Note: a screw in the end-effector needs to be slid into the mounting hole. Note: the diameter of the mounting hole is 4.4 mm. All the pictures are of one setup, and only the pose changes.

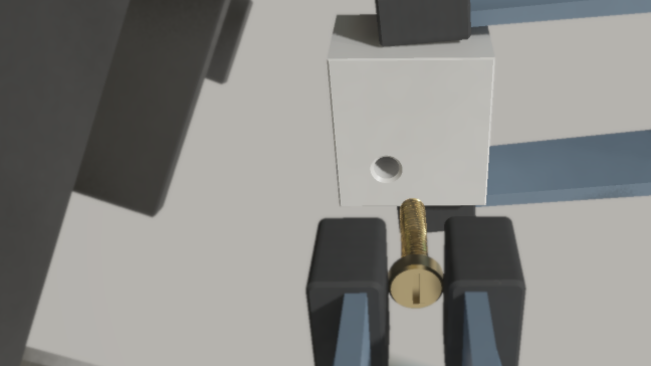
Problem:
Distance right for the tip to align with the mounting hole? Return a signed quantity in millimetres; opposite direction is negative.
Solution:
-4
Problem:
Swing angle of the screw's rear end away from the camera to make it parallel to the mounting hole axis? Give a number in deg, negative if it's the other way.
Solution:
2

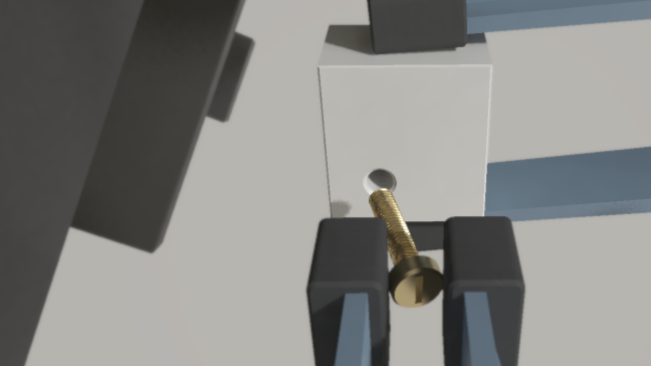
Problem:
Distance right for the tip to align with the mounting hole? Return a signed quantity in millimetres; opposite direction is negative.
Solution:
0
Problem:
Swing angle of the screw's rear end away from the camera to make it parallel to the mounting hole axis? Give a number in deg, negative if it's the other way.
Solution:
-7
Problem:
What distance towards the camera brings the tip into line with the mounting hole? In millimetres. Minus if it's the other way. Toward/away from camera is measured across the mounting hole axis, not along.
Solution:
-1

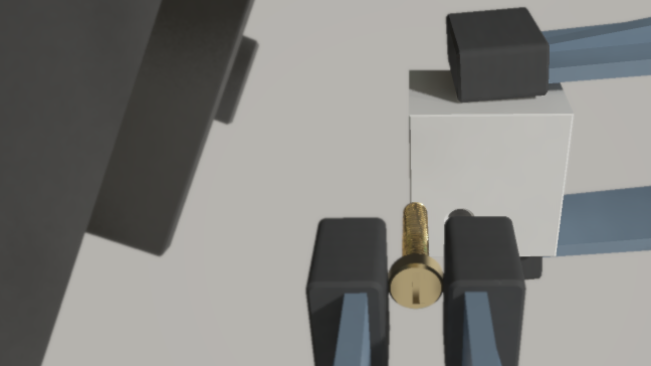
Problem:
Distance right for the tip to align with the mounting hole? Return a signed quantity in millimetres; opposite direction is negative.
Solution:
7
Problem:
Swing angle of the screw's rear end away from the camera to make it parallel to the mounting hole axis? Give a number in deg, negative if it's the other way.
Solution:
2
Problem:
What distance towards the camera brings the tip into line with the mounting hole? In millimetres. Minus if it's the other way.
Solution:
-7

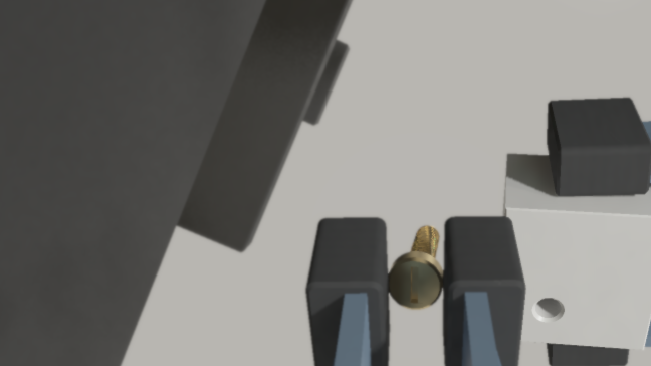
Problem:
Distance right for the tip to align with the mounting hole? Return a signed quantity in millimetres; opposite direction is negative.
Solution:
20
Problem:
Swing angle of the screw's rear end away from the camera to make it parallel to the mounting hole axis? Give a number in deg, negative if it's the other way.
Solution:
15
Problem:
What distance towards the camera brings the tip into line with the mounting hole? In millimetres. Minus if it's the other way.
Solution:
-15

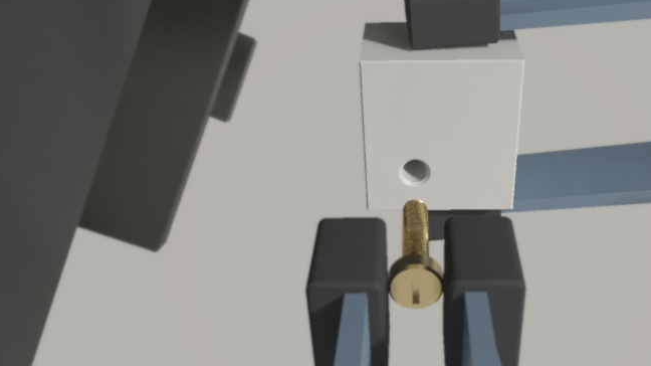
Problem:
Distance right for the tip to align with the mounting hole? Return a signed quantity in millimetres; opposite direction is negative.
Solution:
0
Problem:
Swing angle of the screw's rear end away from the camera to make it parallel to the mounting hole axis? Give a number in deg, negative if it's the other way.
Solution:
0
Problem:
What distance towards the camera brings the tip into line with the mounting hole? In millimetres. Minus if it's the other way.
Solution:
0
